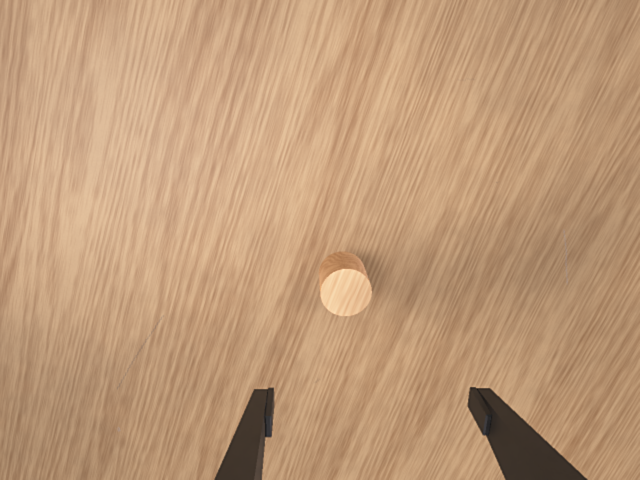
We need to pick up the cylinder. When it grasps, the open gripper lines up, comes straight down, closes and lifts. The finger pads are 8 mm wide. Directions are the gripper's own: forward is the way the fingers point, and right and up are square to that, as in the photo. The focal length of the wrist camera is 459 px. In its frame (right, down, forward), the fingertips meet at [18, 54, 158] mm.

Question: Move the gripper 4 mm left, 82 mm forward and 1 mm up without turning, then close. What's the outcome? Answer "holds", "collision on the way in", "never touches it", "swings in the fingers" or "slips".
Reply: never touches it

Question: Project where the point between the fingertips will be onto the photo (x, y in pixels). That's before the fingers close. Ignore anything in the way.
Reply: [340, 294]
